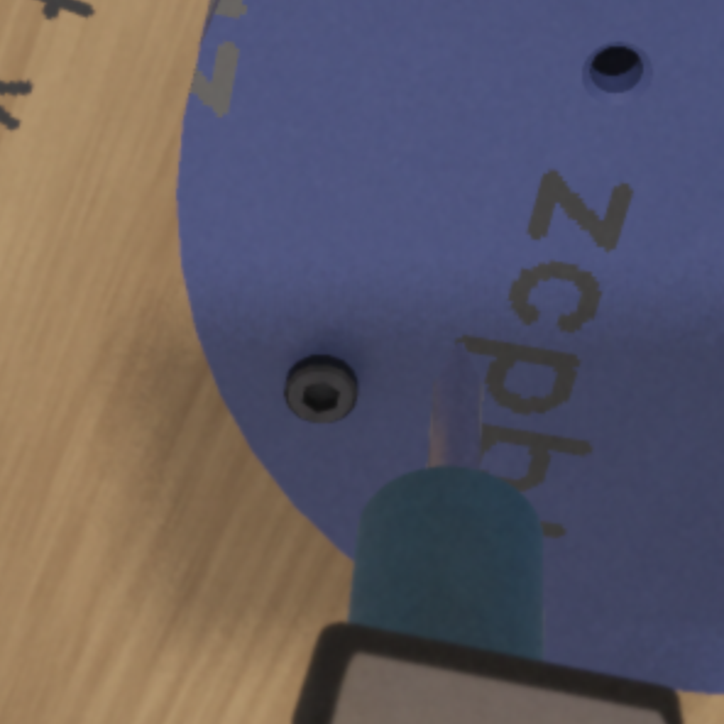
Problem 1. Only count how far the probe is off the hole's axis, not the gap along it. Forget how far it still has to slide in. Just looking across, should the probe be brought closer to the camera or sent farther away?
closer
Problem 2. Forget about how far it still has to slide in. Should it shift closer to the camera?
Yes
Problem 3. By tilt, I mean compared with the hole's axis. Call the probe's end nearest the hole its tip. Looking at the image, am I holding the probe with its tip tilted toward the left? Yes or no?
No
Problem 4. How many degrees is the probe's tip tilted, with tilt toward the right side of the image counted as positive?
2°
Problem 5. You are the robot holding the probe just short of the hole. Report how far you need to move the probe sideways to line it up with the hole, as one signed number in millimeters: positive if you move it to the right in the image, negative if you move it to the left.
+11.8 mm
